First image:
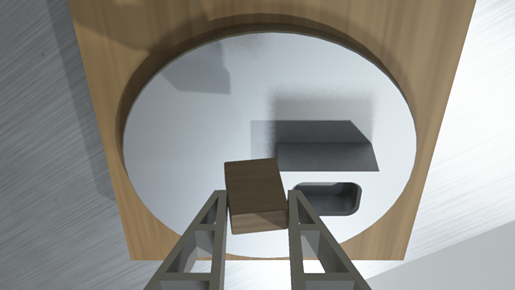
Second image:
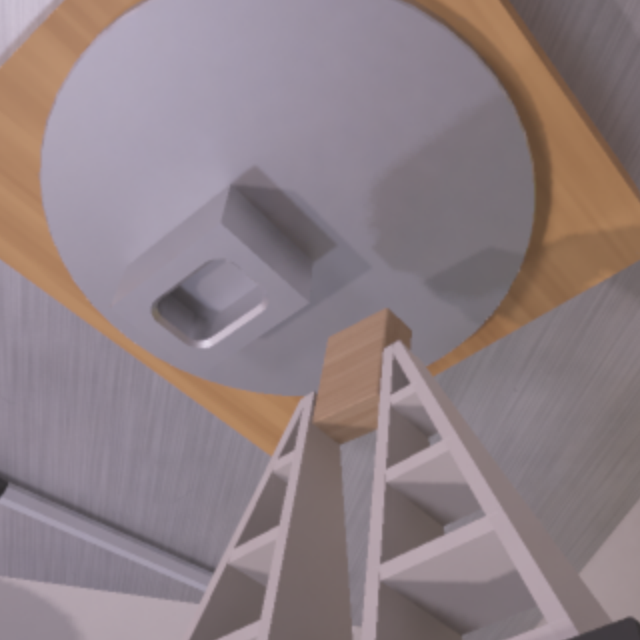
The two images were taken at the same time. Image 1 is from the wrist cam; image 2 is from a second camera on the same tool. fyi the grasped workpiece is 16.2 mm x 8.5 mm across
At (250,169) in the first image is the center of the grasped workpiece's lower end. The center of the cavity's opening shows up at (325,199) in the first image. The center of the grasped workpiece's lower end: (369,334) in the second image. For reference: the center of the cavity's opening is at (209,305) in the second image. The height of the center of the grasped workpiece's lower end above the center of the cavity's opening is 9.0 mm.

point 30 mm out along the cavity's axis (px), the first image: (335,269)
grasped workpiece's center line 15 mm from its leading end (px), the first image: (256,203)
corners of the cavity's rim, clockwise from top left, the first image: (294,184), (360,184), (354,214), (293,214)
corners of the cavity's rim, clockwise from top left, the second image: (148,310), (221,257), (270,300), (198,349)
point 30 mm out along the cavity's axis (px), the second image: (184,408)
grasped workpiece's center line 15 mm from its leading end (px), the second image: (362,390)
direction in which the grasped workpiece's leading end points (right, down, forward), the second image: [0.11, -0.69, 0.72]
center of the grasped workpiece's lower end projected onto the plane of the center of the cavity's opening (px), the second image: (369,306)
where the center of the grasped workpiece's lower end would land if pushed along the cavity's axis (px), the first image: (250,151)
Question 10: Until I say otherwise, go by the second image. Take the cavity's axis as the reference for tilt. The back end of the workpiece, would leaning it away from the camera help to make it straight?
No
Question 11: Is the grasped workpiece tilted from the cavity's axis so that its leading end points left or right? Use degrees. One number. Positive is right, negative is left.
+5.4
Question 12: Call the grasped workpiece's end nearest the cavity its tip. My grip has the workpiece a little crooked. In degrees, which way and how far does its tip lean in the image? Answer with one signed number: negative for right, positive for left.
-5.4°
